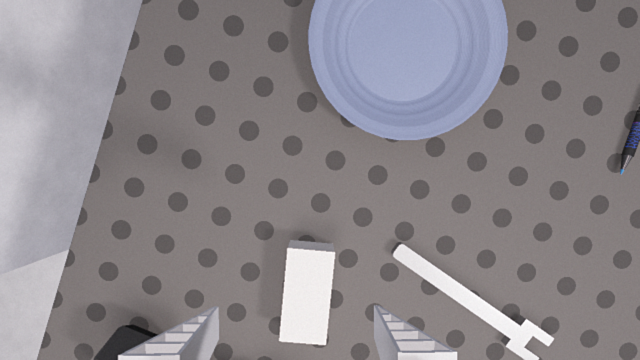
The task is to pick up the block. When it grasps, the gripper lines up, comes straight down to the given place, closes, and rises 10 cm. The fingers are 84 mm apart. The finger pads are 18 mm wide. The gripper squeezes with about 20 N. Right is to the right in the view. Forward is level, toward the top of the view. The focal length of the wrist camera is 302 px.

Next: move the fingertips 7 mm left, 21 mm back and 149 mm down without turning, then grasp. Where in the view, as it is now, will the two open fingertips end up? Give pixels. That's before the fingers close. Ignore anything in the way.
(258, 264) and (339, 263)

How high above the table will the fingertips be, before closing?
11 mm

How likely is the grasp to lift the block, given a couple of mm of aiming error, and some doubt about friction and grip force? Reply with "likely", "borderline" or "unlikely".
likely

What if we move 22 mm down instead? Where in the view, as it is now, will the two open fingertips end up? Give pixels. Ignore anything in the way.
(230, 303) and (367, 302)

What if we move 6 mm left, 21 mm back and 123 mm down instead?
(254, 273) and (342, 273)

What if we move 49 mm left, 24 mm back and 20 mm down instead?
(148, 343) and (287, 342)

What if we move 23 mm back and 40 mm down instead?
(238, 322) and (362, 321)
